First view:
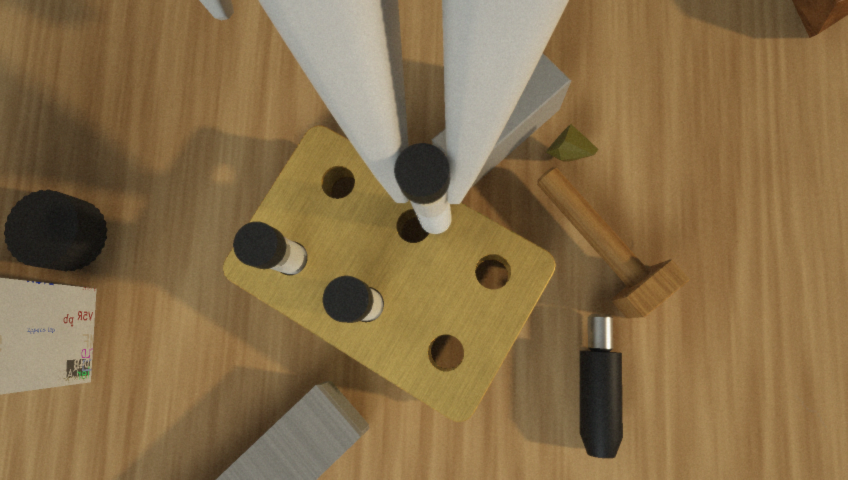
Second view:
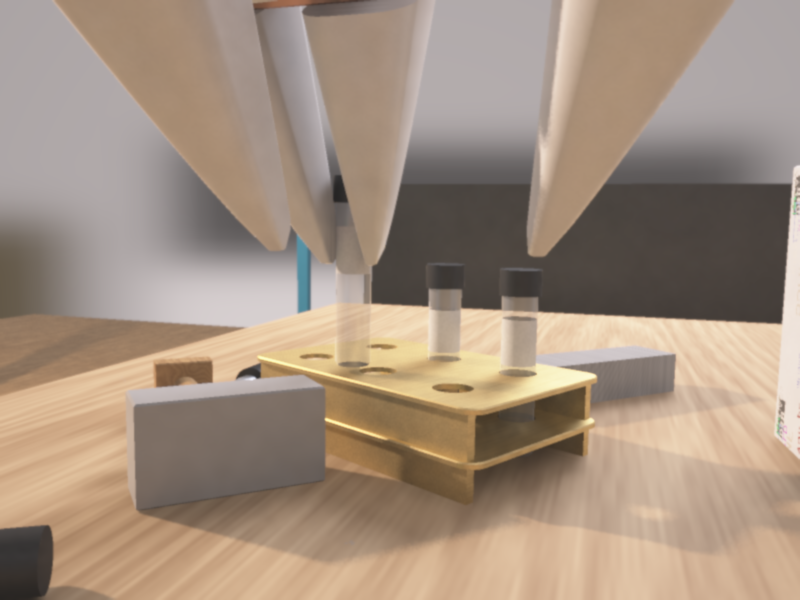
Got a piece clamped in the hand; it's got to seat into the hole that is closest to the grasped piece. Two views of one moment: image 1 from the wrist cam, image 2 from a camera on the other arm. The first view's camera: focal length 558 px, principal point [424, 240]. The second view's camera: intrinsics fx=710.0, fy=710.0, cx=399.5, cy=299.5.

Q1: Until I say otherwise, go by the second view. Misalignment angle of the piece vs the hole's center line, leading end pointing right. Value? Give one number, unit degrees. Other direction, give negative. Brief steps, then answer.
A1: Leading end at [353, 364]
30 mm back along its center line: [353, 273]
If it were straight, that would be at [353, 273]
The difference has a component of 0.0 px right
At about 3.08 px/mm, that's 0.0 / 3.08 = 0.0 mm
Its upper end leans asin(0.0 / 30) = 0° that way
=> 0
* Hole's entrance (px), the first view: [413, 225]
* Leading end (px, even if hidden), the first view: [435, 218]
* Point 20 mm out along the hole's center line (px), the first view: [407, 214]
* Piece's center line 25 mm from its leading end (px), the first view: [431, 202]
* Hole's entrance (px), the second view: [378, 370]
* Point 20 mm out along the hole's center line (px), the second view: [378, 310]
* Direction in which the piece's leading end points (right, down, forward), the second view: [-0.01, 0.99, 0.11]
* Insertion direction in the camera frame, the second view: [-0.01, 0.99, 0.11]
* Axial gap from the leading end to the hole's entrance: 2.0 mm
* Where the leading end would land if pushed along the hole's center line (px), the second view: [352, 370]
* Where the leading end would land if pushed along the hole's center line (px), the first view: [435, 219]
